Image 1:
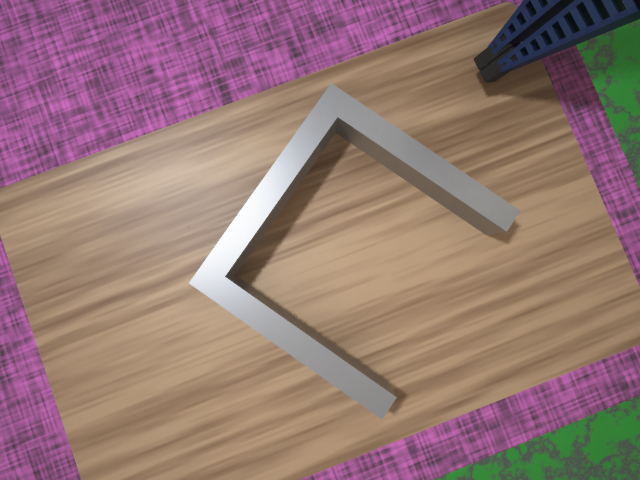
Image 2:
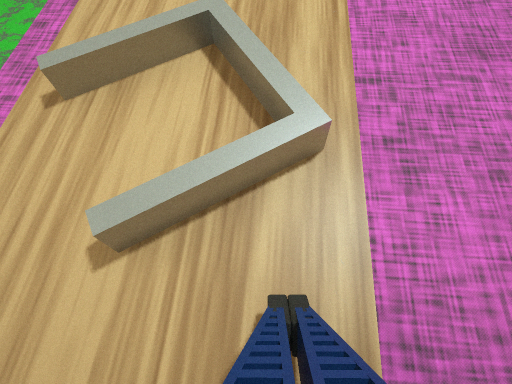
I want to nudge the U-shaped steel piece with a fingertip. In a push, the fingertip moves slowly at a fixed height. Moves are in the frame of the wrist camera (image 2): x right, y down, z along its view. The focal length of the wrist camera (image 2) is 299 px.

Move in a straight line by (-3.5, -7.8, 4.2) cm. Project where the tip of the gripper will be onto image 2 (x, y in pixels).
(223, 156)

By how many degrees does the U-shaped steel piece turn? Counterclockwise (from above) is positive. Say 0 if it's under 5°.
0
